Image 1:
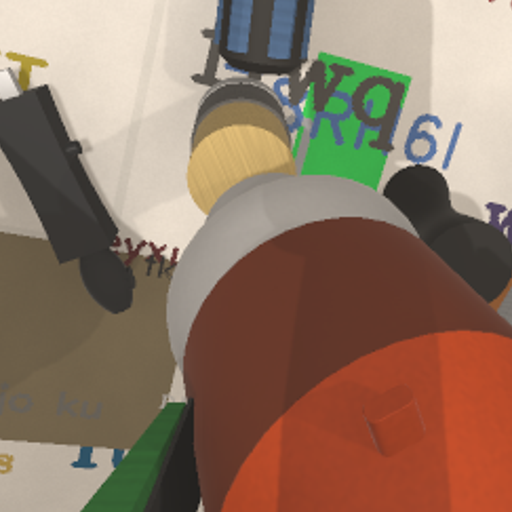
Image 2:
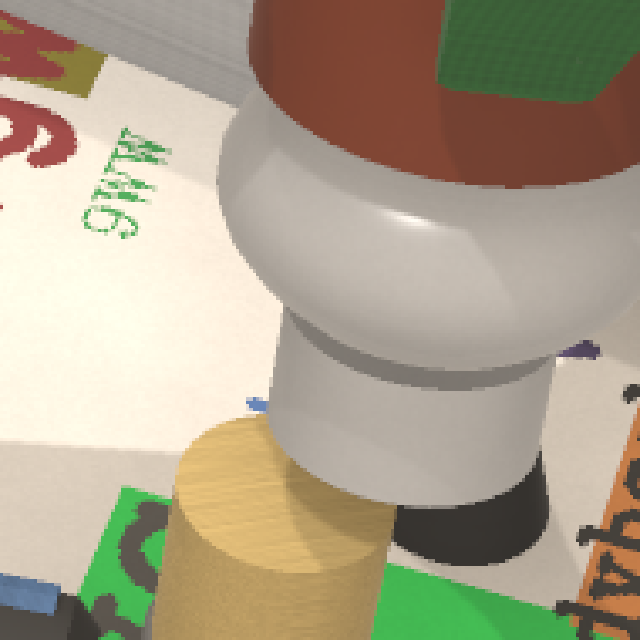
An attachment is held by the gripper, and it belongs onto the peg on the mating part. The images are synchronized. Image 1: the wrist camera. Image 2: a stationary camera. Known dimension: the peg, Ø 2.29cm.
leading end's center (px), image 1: (269,234)
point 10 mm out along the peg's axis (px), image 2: (299,423)
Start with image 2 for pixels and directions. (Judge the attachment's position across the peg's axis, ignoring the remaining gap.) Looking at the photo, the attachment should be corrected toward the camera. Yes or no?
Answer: Yes
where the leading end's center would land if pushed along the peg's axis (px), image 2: (394,467)
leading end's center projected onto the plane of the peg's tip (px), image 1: (268,224)
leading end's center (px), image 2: (402,428)
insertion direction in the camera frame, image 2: [-0.05, 0.75, 0.66]
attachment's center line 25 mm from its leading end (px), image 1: (299,291)
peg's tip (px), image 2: (286,492)
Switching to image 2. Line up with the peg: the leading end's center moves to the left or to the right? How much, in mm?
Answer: left, 10 mm
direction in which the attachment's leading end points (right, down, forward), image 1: [-0.37, -0.30, 0.88]
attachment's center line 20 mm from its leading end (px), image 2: (430,267)
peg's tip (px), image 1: (242,177)
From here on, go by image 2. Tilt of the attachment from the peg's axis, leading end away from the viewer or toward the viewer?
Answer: toward
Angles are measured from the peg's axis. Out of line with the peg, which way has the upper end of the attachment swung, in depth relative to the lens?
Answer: Away from the lens
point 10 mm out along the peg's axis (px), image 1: (243,193)
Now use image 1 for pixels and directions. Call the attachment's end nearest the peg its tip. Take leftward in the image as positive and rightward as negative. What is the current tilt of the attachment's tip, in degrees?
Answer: 9°
